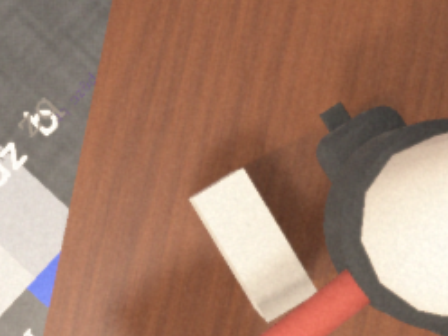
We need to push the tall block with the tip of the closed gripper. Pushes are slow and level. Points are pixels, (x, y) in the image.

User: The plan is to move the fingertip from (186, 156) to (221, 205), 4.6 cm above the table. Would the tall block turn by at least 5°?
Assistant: No.
